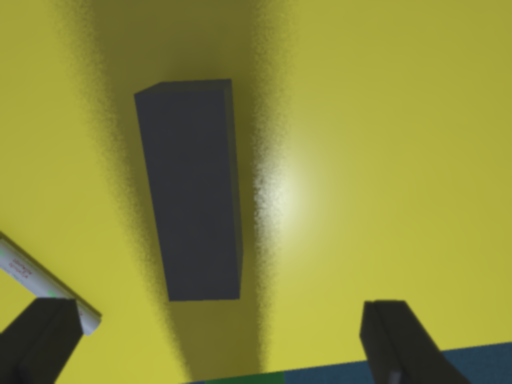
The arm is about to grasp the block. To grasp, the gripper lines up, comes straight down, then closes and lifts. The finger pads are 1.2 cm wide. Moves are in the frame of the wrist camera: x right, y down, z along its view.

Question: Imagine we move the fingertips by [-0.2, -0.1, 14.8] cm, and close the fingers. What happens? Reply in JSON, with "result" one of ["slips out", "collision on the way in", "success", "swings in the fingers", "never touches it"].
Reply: {"result": "collision on the way in"}

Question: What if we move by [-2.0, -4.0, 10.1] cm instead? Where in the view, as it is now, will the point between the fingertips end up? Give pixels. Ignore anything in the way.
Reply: [202, 180]

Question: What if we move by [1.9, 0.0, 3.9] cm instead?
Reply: [281, 281]

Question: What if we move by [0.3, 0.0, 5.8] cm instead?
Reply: [241, 270]

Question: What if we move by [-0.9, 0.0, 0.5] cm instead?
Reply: [188, 311]

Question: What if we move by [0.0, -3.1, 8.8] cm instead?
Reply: [237, 197]

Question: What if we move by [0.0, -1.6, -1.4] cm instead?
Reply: [214, 266]
